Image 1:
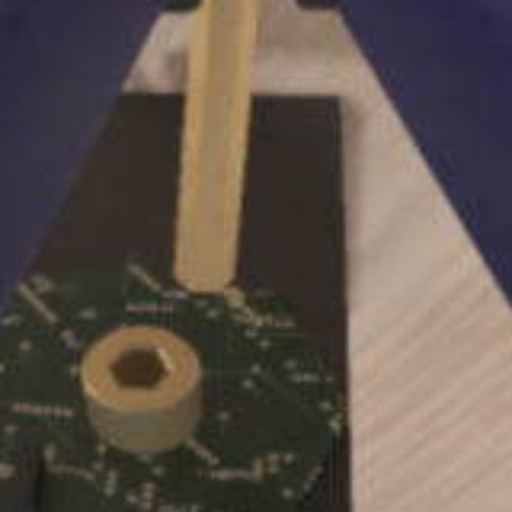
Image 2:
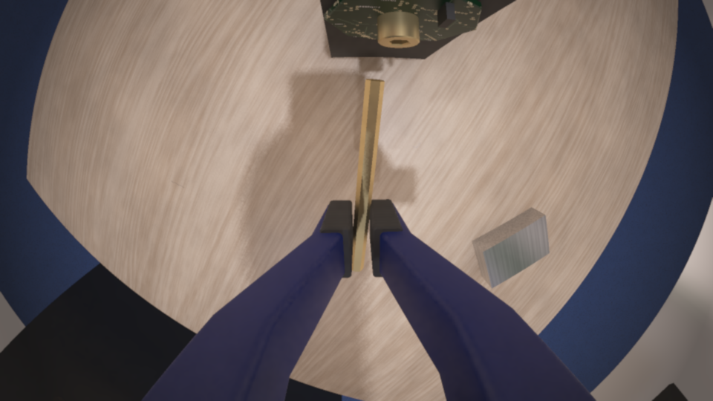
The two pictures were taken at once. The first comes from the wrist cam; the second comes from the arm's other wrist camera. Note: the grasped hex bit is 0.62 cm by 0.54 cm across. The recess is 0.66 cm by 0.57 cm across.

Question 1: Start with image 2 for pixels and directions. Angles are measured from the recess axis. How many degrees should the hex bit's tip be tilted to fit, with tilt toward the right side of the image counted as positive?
-7°

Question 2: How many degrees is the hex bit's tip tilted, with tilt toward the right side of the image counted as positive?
7°

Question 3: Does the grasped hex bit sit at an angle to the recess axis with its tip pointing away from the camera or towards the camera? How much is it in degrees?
towards, 12°

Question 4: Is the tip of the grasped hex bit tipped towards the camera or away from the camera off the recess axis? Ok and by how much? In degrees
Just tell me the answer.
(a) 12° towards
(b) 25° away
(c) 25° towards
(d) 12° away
a

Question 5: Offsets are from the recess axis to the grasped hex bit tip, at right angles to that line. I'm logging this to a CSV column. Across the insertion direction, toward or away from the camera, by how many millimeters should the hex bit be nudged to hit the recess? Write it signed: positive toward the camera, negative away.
2.1

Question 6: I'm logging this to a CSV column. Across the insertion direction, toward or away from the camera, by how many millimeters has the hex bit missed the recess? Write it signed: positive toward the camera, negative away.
-2.1
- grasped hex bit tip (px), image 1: [203, 280]
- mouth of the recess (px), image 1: [139, 366]
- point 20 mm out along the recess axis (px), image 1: [125, 247]
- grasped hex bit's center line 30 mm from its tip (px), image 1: [223, 29]
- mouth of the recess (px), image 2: [398, 42]
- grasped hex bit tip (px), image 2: [375, 79]
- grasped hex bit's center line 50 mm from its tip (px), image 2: [362, 212]
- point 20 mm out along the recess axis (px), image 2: [400, 103]
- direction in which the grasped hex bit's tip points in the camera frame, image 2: [0.08, -0.87, -0.49]
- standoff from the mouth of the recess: 11.9 mm
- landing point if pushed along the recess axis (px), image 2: [374, 44]
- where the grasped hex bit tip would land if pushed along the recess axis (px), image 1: [207, 347]
